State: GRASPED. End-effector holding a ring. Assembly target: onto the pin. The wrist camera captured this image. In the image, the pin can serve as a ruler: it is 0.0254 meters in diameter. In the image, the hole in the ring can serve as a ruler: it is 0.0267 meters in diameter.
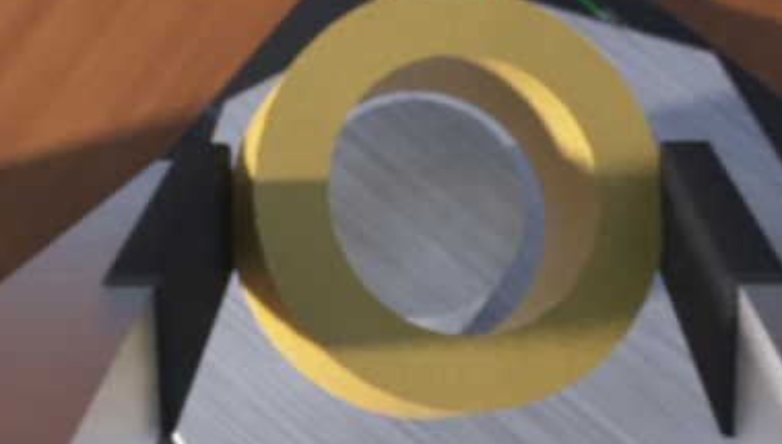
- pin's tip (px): (415, 207)
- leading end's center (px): (422, 217)
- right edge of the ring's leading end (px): (605, 226)

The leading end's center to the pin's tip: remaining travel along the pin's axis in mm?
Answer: Hard to tell when looking along the axis: about 7 to 26 mm. A side view would help.
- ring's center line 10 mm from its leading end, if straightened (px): (426, 200)
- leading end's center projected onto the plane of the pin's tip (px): (417, 243)

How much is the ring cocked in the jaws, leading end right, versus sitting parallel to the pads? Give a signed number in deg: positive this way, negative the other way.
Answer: -17

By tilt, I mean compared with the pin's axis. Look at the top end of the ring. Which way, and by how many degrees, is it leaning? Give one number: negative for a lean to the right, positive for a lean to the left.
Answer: -14°

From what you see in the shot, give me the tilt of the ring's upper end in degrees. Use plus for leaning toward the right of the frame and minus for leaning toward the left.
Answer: 14°

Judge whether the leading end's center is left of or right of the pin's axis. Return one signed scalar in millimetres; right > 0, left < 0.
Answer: 0

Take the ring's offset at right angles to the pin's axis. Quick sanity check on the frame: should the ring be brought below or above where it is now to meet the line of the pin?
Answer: Above

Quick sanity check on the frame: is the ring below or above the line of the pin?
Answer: Below
